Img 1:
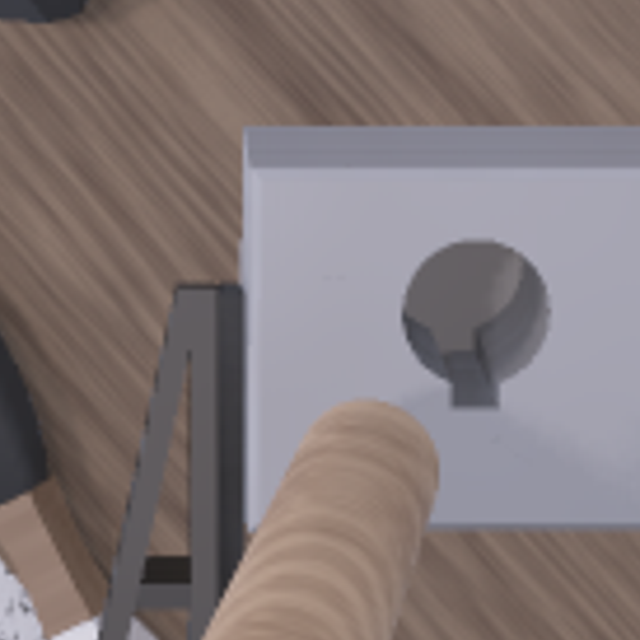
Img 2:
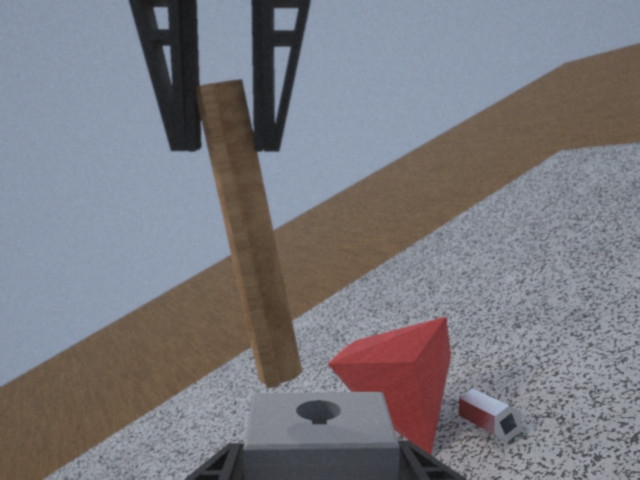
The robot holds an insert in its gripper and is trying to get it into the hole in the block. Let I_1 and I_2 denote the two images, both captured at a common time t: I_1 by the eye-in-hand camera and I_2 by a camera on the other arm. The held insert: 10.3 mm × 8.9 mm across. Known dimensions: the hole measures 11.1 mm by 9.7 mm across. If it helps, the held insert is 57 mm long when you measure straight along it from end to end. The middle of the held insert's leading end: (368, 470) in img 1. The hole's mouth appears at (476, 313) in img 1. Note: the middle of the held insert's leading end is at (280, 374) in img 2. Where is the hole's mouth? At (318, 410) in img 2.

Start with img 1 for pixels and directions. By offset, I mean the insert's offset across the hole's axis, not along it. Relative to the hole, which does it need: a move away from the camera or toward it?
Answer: toward
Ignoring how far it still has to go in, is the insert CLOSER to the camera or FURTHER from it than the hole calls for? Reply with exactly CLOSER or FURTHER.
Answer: FURTHER
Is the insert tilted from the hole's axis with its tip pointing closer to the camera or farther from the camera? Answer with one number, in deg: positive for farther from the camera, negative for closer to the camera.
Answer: 4
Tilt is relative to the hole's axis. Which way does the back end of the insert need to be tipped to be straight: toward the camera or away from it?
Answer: The back end needs to be tipped away from the camera.
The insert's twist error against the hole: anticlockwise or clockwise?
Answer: The twist error is clockwise.
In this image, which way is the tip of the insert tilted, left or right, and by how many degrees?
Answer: Right, 10 degrees
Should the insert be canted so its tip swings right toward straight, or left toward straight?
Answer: Left
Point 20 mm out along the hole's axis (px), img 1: (514, 394)
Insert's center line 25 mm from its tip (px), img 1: (314, 604)
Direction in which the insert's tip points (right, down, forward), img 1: [0.15, -0.05, 0.99]
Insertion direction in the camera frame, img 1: [-0.04, -0.06, 1.00]
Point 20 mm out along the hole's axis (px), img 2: (318, 321)
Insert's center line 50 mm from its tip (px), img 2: (227, 124)
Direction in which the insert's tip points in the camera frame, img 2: [0.18, 0.96, 0.20]
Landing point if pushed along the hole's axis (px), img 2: (281, 426)
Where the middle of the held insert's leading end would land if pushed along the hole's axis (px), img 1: (355, 420)
